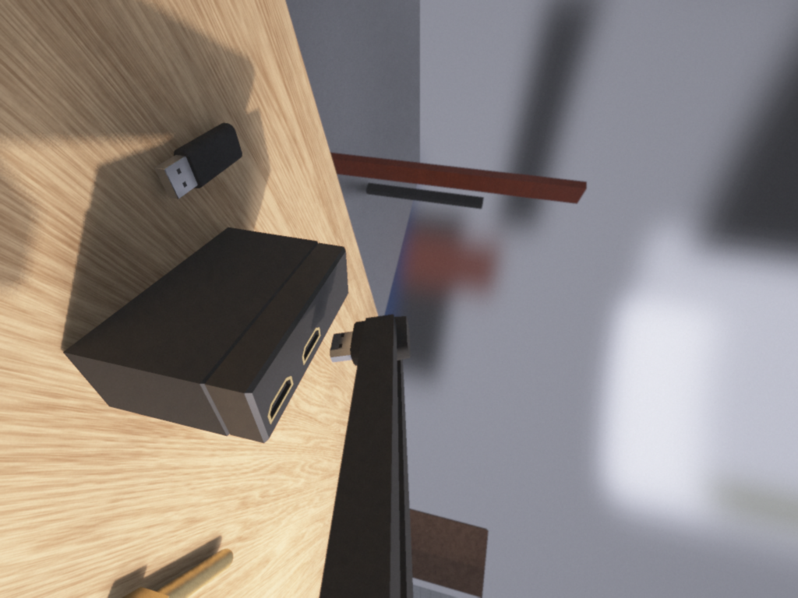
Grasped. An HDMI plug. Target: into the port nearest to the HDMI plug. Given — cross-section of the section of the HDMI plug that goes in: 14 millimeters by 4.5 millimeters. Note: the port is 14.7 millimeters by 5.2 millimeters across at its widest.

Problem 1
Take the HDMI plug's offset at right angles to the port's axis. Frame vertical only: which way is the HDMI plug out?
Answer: Toward the top

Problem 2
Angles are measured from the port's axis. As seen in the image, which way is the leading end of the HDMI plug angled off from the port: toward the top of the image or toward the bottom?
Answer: bottom

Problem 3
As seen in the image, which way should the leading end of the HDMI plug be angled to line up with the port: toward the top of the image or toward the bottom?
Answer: top
